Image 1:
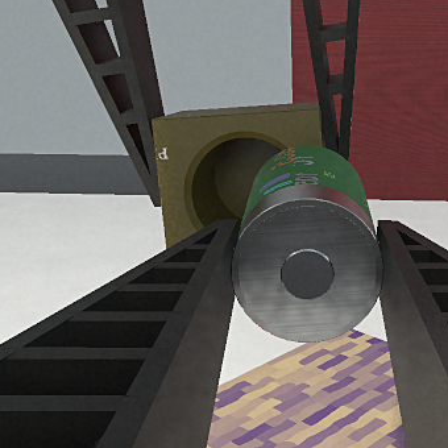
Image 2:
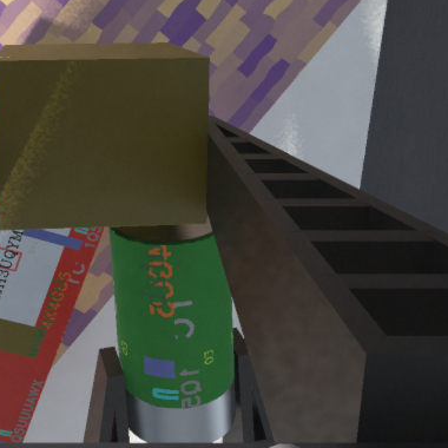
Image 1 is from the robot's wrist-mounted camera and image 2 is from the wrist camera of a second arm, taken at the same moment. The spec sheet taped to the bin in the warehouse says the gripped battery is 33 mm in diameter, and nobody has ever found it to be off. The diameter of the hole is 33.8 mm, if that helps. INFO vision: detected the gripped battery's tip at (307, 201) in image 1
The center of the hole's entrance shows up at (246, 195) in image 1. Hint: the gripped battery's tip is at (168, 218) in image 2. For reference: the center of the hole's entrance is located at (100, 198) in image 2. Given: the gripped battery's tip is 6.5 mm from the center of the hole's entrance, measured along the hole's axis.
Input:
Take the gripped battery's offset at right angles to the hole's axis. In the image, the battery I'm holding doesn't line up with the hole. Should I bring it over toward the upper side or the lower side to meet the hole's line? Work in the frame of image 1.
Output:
upper
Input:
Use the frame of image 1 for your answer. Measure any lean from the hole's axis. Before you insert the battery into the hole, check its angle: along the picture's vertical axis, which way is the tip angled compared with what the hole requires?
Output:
Up
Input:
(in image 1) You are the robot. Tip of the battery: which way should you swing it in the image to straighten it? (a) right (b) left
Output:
a
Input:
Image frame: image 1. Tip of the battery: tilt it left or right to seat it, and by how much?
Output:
Right by 4°
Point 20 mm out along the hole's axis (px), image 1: (235, 207)
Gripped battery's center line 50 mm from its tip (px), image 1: (307, 257)
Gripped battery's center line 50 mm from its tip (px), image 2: (177, 378)
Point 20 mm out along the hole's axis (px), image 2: (101, 270)
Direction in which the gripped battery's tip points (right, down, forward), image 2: [-0.07, -0.97, -0.24]
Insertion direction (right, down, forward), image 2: [-0.01, -0.99, -0.15]
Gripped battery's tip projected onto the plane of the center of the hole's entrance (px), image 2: (168, 195)
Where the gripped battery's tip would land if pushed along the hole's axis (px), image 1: (309, 197)
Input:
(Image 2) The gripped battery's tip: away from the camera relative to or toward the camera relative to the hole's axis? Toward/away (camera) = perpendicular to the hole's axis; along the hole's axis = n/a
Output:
Away
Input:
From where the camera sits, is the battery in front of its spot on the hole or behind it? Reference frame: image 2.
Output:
behind
